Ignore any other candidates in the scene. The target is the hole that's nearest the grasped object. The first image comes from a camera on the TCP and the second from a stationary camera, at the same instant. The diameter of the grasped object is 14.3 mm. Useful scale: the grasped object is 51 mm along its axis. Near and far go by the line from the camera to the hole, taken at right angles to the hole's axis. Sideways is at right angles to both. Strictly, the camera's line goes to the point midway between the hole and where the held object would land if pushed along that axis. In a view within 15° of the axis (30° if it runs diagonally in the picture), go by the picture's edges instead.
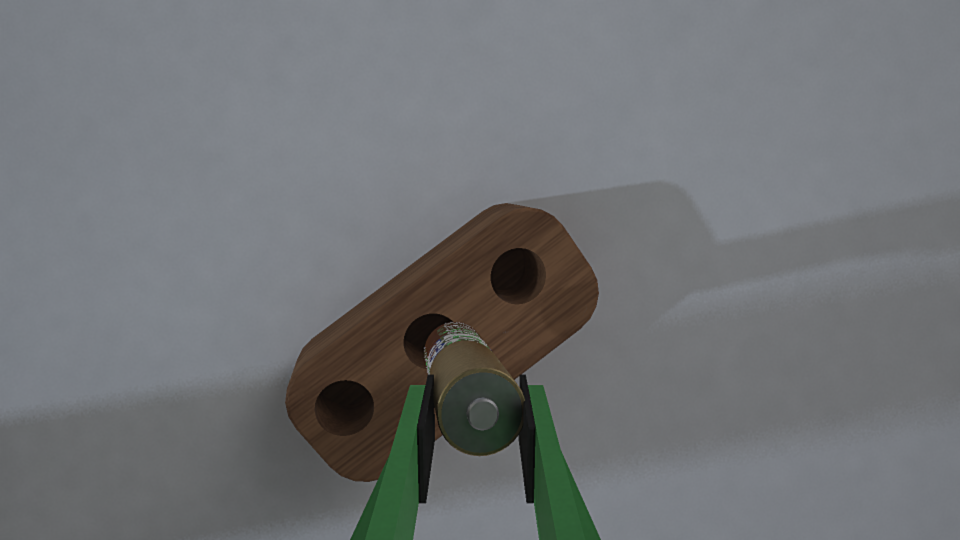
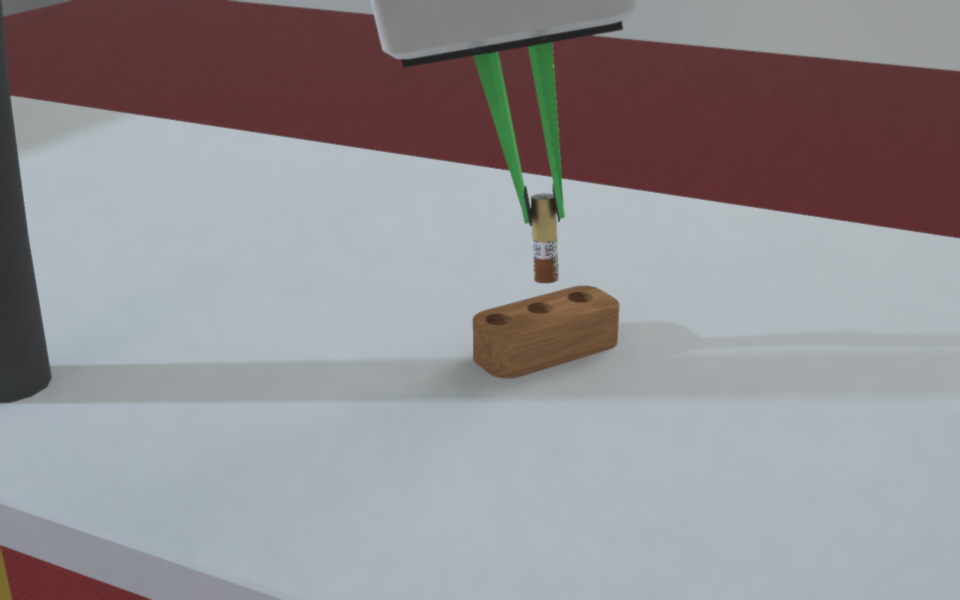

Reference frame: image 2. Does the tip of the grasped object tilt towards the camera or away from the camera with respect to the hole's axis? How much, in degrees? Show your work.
Tip at (546, 280)
50 mm back along its center line: (543, 196)
If it were straight, that would be at (548, 198)
The difference has a component of 2.8 px away from the camera
At about 0.61 px/mm, that's 2.8 / 0.61 = 4.6 mm
Its back end leans asin(4.6 / 50) = 5° that way, so its tip points towards the camera
Answer: towards, 5 degrees
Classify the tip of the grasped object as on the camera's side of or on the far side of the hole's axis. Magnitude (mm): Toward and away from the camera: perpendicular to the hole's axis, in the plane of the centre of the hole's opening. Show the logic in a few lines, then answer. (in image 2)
Image 2: tip at (546, 280), hole at (540, 308)
Image 1: tip at (454, 351), hole at (432, 341)
Let g be the gap along the axis, d the offset away from image 2's camera, and s the offset to the right in image 2
s ≈ 3.4 mm
In image 2 it looks 16.3 mm out along the axis: 0.9 g + 0.43 d = 16.3
In image 1 it looks 4.2 mm out along the axis: 0.29 g - 0.9 d + 0.33 s = 4.2
Solving: g = 17.1 mm, d = 2.1 mm
Answer: far side, 2.1 mm
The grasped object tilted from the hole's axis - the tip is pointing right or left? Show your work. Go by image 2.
Tip at (546, 280)
50 mm back along its center line: (543, 196)
If it were straight, that would be at (548, 198)
The difference has a component of 4.8 px left
At about 1.78 px/mm, that's 4.8 / 1.78 = 2.7 mm
Its back end leans asin(2.7 / 50) = 3° that way, so its tip points right
Answer: right
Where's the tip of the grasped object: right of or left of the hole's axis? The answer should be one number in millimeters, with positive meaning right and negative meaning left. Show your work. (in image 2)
Tip at (546, 280), hole at (540, 308)
Gap along the axis ≈ 17.1 mm
Pushed straight in, it lands at (545, 306)
Its miss has a component of 5.7 px right
Scale that way ≈ 1.71 px/mm
Offset = 5.7 / 1.71 = 3.3 mm
Answer: 3.3
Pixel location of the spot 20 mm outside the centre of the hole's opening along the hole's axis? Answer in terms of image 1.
(442, 364)
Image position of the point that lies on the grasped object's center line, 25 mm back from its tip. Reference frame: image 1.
(465, 375)
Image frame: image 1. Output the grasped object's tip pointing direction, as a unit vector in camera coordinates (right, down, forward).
[-0.13, -0.06, 0.99]
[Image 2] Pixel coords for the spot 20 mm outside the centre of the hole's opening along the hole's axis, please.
(540, 276)
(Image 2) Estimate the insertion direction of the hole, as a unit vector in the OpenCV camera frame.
[0.00, 0.91, 0.41]
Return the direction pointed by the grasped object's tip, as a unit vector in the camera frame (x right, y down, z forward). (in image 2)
[0.05, 0.94, 0.32]
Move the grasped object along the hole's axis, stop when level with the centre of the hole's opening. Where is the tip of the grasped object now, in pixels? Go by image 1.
(444, 333)
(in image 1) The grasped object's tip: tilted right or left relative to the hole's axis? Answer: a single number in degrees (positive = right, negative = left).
1
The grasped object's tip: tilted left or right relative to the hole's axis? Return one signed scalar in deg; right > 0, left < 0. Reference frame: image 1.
1
